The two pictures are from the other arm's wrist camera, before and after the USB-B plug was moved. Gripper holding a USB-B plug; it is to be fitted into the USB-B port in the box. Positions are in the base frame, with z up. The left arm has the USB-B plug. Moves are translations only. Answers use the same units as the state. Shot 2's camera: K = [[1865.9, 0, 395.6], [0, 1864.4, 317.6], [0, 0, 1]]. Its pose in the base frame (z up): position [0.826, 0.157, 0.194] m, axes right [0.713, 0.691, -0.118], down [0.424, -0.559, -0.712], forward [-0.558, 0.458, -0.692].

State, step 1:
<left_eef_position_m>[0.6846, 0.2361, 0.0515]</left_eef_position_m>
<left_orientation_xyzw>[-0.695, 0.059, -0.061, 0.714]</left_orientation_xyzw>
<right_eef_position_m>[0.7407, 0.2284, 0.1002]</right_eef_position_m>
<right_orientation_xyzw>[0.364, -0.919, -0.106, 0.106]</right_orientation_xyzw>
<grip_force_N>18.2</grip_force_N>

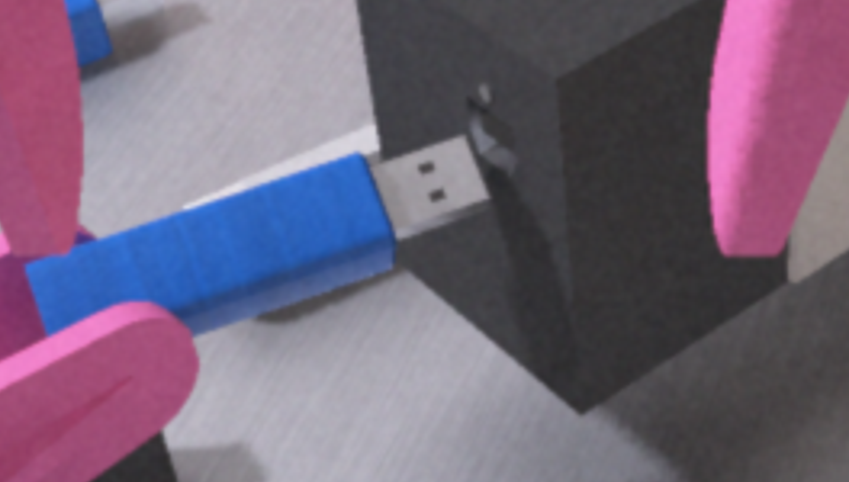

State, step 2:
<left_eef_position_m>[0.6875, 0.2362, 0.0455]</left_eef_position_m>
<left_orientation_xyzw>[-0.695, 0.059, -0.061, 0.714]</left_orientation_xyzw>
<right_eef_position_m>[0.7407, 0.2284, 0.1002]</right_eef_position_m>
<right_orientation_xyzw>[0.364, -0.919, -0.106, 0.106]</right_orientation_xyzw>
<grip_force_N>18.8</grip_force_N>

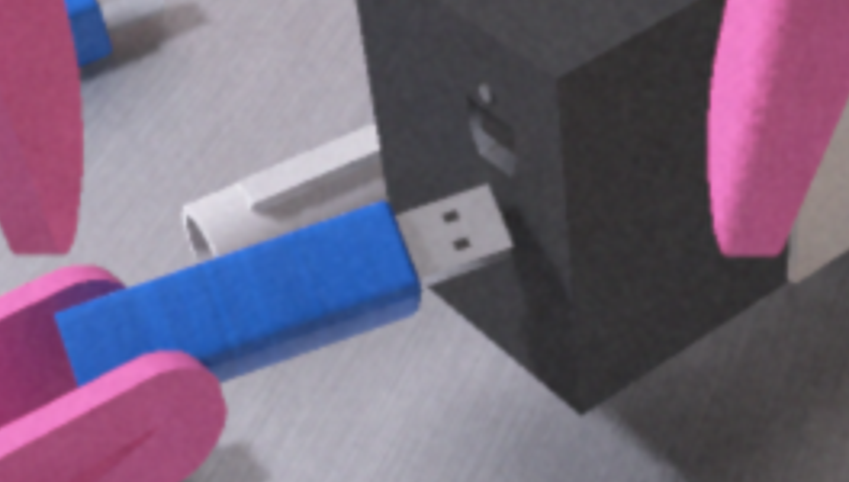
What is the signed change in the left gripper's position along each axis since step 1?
[0.0029, 0.0001, -0.0060]
